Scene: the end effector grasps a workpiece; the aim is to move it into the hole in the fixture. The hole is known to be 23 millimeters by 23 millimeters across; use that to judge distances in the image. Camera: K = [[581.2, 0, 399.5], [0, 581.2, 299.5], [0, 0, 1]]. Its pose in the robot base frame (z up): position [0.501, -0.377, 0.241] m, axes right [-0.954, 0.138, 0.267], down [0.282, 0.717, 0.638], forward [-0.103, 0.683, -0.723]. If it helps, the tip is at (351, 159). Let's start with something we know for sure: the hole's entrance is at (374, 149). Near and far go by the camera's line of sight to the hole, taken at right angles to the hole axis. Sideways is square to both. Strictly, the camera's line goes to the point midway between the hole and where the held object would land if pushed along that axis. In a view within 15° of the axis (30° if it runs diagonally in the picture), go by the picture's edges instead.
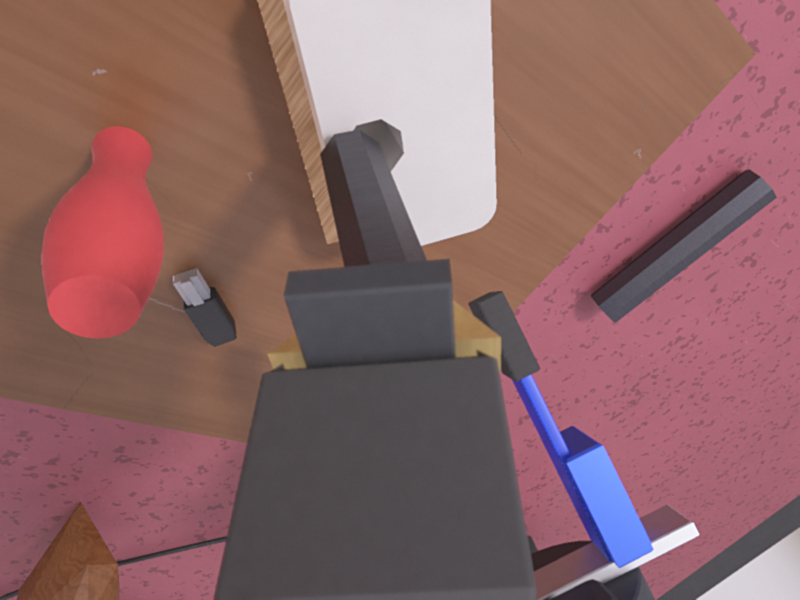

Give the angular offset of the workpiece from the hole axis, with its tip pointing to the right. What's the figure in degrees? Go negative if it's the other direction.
3
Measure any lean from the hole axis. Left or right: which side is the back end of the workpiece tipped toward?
Left
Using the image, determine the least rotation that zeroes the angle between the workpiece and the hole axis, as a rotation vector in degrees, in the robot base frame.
[-3, -4, 0]
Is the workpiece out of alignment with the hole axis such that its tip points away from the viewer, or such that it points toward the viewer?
away
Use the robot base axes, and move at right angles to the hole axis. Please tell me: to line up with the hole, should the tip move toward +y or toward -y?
+y
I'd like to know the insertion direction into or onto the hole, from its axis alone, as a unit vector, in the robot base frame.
[0.00, 0.00, -1.00]
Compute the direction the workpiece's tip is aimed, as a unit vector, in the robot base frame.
[-0.06, 0.05, -1.00]
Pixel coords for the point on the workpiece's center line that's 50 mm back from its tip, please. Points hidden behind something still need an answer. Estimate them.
(373, 230)
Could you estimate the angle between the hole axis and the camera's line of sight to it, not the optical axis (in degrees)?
30 degrees
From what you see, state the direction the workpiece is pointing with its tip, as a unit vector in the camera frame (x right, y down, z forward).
[-0.20, -0.62, 0.76]
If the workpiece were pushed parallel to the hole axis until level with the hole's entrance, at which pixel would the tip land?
(348, 153)
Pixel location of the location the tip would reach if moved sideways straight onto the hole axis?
(377, 155)
